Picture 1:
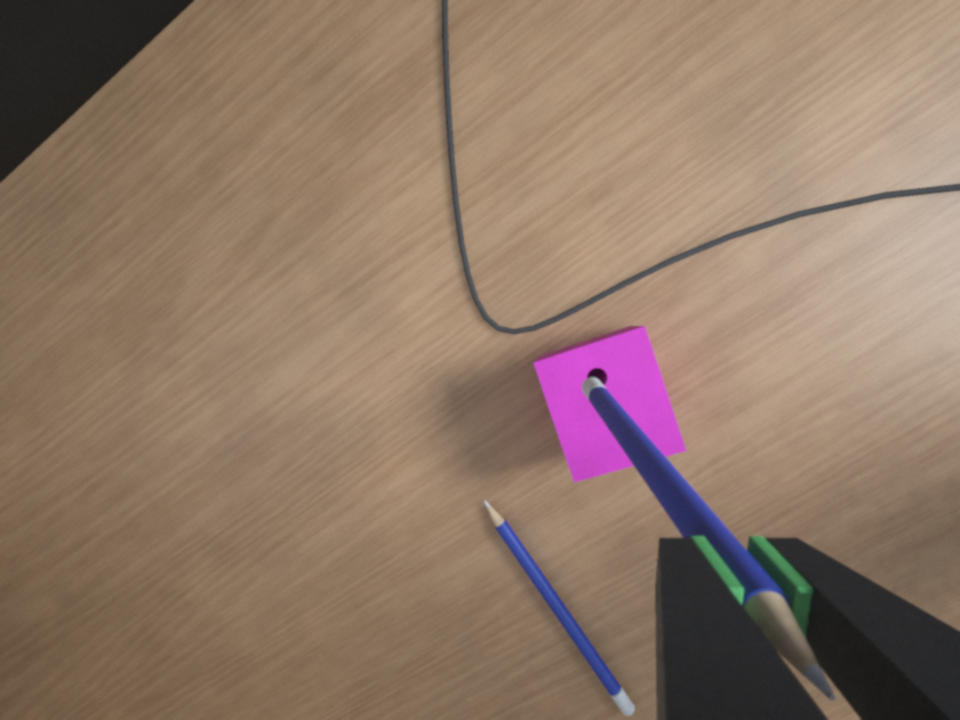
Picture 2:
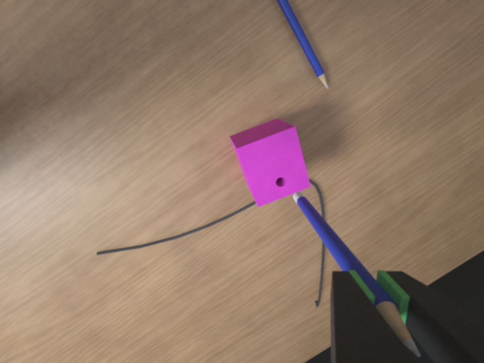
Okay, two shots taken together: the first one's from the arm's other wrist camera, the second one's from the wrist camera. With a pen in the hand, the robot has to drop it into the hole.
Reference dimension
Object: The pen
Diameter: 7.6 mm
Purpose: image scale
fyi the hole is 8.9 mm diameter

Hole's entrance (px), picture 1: (597,377)
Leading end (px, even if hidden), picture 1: (590,386)
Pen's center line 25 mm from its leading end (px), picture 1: (606,405)
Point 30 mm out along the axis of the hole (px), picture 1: (601,385)
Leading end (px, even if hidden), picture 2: (297,196)
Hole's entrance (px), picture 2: (280,182)
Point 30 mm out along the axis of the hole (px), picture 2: (292,195)
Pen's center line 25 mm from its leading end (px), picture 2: (305,206)
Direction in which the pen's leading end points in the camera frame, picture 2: [0.00, -0.22, 0.98]
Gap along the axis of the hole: 31.1 mm
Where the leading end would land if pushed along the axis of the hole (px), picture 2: (285,181)
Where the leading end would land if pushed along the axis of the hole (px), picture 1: (587,377)

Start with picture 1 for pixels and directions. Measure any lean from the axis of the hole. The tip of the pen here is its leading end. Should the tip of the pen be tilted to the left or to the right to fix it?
The tip should be tilted to the right.

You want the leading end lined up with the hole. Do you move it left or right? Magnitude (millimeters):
4.1 mm right

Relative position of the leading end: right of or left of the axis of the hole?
Left

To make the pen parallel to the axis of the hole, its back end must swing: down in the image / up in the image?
Up
